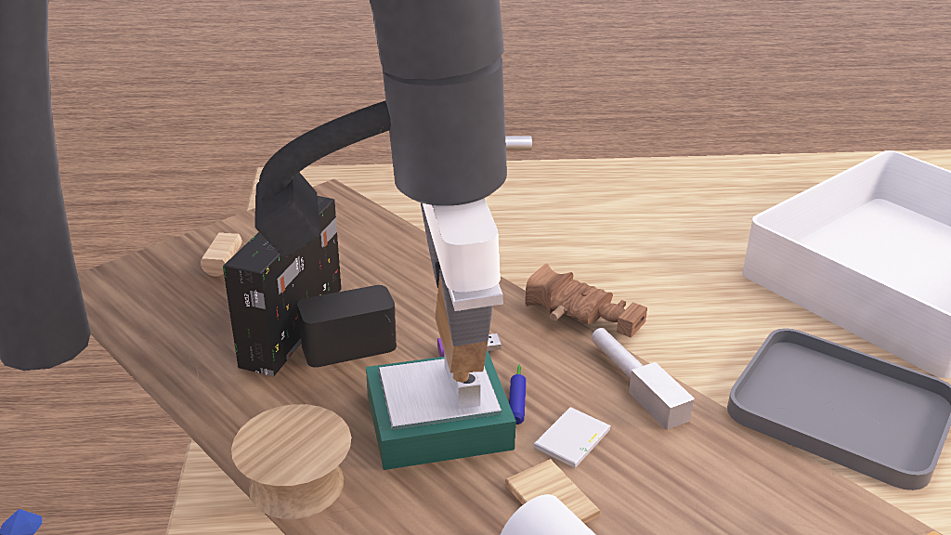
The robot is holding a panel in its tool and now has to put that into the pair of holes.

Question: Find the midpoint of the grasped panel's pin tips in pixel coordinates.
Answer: (455, 362)
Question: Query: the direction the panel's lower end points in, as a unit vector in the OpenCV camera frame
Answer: [-0.11, 0.84, 0.53]
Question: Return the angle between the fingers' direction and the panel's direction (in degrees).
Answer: 10°
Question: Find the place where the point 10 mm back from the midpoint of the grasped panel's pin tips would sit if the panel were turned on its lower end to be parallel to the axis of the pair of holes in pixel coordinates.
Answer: (455, 347)
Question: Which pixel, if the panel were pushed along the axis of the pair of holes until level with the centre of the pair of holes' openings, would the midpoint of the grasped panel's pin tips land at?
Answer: (455, 375)
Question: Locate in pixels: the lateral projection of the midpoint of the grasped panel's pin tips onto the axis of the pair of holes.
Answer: (462, 350)
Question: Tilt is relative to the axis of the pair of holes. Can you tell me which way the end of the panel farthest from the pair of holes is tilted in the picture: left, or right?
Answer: Right
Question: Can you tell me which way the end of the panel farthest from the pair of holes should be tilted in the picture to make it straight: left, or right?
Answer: Left
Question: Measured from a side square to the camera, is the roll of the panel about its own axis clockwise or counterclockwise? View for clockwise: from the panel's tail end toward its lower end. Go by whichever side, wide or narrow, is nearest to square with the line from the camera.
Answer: counterclockwise
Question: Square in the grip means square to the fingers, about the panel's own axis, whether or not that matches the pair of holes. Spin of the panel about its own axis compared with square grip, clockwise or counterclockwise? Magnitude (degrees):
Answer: counterclockwise, 1°
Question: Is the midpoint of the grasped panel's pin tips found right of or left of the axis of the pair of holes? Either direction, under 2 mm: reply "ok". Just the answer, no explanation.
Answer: left
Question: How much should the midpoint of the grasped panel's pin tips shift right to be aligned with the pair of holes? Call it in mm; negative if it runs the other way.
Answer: 3.4
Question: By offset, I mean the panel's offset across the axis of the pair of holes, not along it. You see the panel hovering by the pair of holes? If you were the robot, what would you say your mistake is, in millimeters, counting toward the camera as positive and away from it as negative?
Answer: +10.6 mm
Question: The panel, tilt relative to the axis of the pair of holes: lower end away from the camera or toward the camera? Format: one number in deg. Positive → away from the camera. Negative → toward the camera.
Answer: 0
